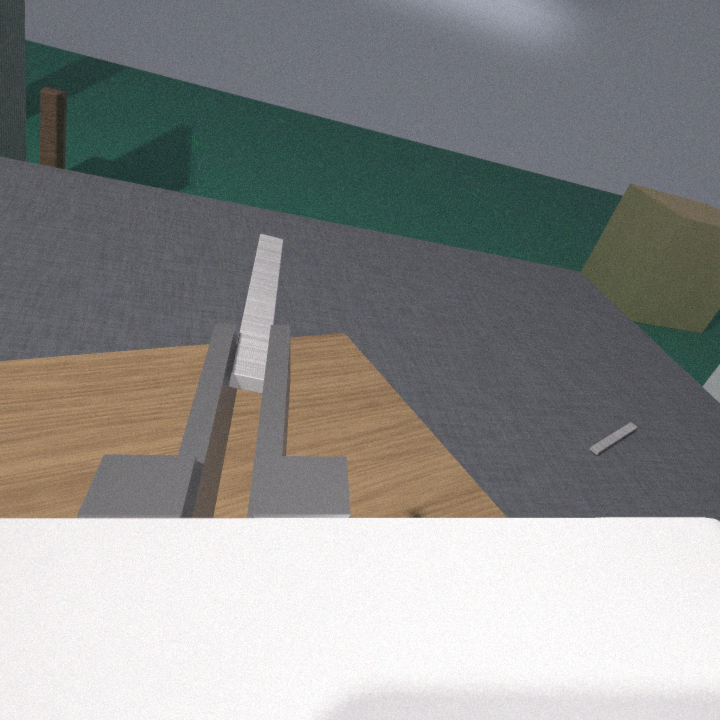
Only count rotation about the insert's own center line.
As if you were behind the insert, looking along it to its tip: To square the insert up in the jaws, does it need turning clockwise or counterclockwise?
counterclockwise
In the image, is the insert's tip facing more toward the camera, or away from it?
away
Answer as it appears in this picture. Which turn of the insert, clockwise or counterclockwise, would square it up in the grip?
counterclockwise
